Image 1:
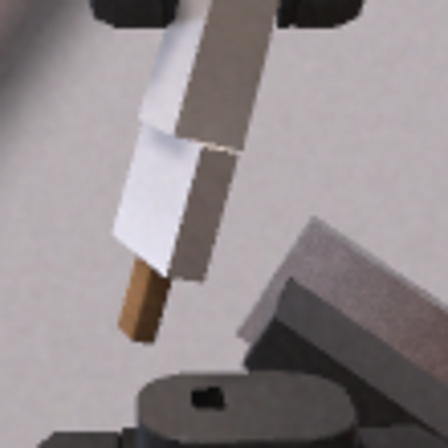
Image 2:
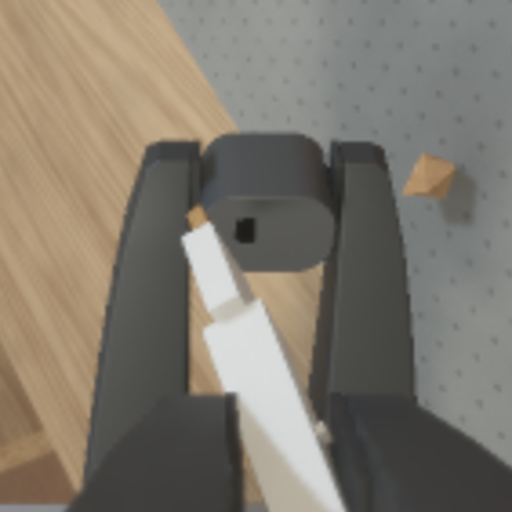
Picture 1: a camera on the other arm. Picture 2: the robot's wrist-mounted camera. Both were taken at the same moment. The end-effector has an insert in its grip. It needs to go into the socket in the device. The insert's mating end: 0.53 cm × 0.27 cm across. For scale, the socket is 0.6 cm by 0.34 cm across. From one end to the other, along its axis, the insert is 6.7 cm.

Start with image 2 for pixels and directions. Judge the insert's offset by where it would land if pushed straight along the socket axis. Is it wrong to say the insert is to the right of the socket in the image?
Yes
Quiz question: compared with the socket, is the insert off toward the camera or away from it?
Toward it
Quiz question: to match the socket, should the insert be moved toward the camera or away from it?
Away from it
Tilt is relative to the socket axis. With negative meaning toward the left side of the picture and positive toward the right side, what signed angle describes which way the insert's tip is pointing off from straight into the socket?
-15.7°
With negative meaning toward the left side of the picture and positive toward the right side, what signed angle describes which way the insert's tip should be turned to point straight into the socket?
+15.7°
